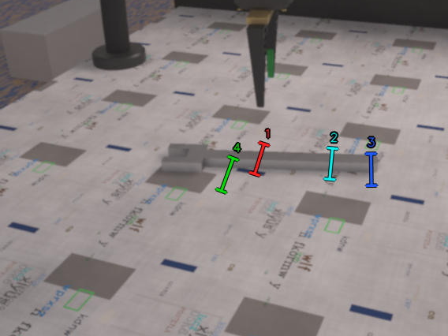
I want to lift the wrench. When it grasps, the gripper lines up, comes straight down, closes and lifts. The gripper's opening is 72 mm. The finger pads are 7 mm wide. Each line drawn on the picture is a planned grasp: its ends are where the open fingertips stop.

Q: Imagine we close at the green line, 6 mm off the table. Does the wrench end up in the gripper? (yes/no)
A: no
